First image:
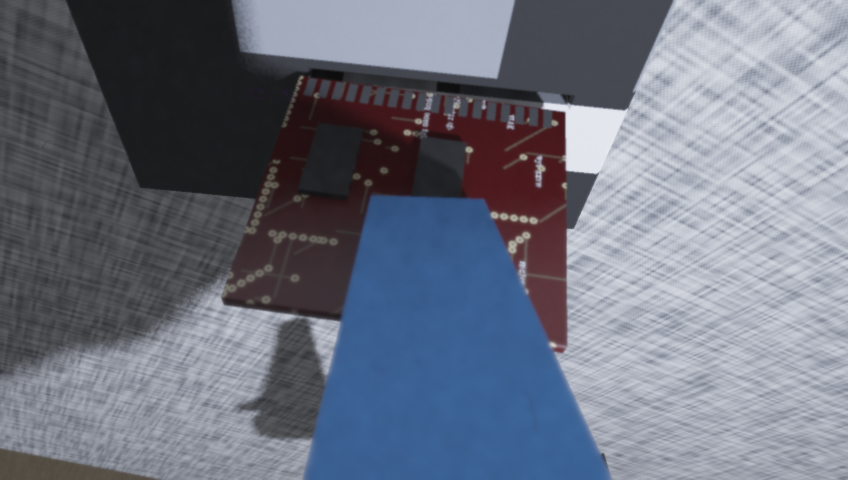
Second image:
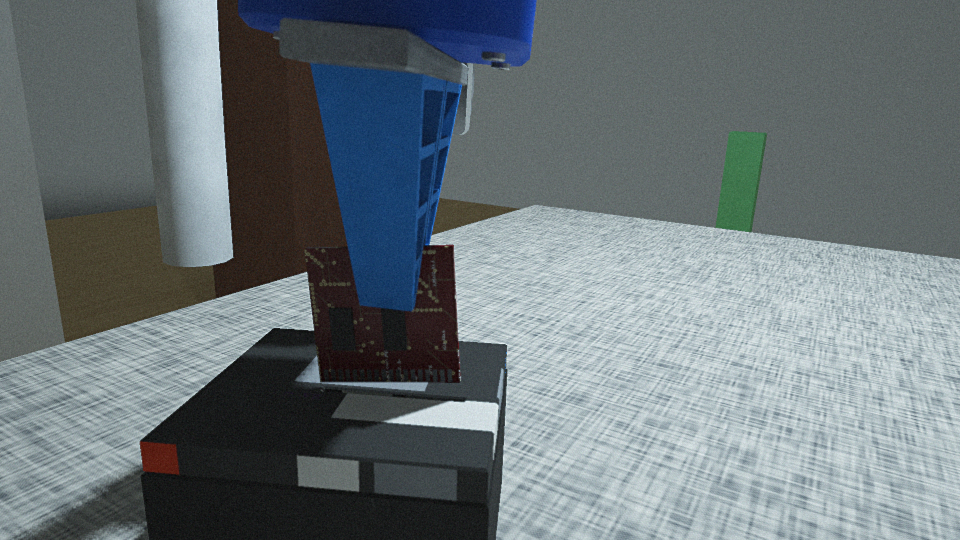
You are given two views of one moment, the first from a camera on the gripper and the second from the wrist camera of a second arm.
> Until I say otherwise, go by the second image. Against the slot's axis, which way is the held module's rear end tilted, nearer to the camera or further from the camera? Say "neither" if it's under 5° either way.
neither
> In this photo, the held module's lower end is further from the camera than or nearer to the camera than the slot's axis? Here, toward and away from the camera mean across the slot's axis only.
Further
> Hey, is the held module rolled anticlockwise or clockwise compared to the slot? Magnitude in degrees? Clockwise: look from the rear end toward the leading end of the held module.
Anticlockwise, 1°
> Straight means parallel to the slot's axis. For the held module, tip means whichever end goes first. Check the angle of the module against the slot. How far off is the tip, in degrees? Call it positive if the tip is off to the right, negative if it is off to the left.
+4°
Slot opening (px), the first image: (440, 89)
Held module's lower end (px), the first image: (432, 97)
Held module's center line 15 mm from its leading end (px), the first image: (419, 173)
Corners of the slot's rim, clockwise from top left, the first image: (308, 70), (570, 97), (567, 107), (309, 80)
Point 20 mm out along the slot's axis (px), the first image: (434, 191)
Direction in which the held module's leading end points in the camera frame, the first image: [0.12, -0.80, 0.59]
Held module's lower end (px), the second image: (390, 381)
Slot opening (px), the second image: (393, 394)
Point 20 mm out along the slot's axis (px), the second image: (392, 325)
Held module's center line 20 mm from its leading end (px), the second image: (384, 312)
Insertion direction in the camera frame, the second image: [-0.03, 0.96, 0.27]
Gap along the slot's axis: 3.1 mm
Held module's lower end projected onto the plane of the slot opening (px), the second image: (390, 392)
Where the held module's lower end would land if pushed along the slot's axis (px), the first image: (433, 82)
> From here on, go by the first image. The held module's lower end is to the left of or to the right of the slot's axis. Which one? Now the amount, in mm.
Left, 1.1 mm
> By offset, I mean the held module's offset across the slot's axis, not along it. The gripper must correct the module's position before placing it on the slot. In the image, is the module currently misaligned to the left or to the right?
To the left
